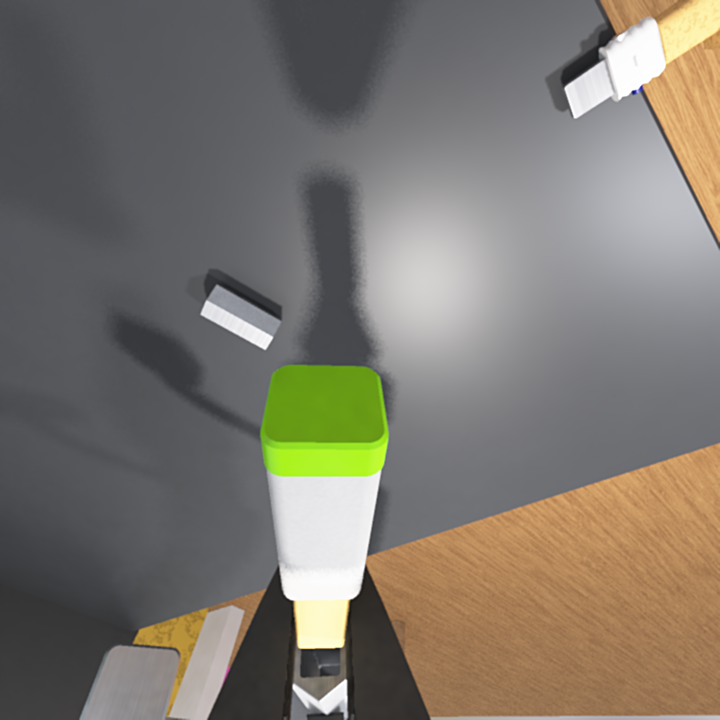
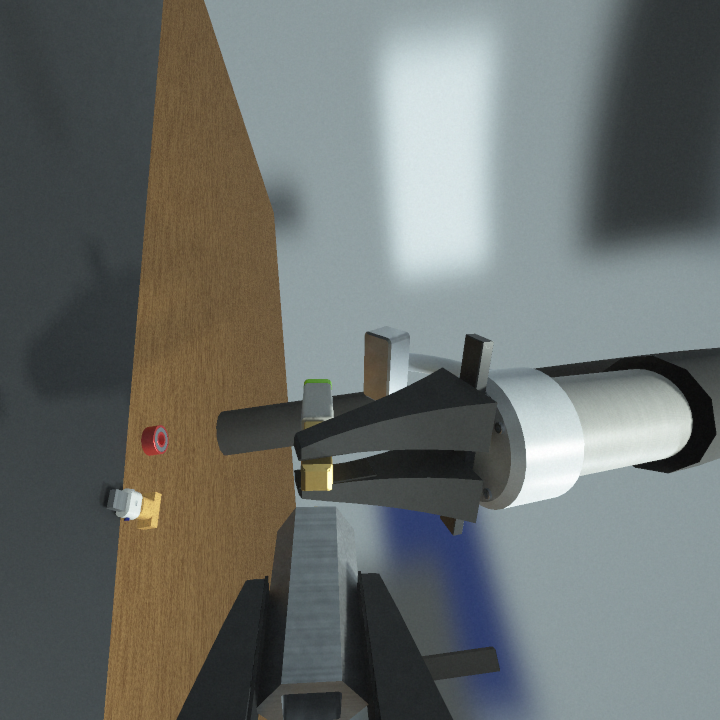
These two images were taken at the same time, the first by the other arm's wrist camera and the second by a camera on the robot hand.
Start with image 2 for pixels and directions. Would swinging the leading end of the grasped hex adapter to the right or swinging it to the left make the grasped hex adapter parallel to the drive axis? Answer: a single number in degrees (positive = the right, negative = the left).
-0.5

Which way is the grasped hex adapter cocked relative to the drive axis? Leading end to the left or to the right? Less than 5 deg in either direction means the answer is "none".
none

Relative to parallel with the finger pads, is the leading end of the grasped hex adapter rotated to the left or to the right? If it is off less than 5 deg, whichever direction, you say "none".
none

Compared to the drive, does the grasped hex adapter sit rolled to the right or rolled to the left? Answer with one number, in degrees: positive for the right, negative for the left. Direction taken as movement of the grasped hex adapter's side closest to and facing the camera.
0.0

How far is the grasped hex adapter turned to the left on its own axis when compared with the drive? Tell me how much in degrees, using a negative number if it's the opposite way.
0.0

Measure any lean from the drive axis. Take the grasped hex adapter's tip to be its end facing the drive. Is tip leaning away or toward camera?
toward
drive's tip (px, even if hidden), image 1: (321, 623)
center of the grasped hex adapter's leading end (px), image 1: (320, 651)
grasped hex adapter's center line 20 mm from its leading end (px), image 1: (327, 667)
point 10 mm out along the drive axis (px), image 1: (320, 634)
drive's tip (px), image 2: (316, 480)
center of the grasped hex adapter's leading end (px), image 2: (315, 529)
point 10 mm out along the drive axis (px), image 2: (316, 497)
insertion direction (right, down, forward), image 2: [-0.07, -0.33, 0.94]
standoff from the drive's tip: 26.1 mm
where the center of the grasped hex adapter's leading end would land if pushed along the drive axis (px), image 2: (316, 480)
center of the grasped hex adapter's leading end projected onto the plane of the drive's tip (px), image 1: (321, 623)

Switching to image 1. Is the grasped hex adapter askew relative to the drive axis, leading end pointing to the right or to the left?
left

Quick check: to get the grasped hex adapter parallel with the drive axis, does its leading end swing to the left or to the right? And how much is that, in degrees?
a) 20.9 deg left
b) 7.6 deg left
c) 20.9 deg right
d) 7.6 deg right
d
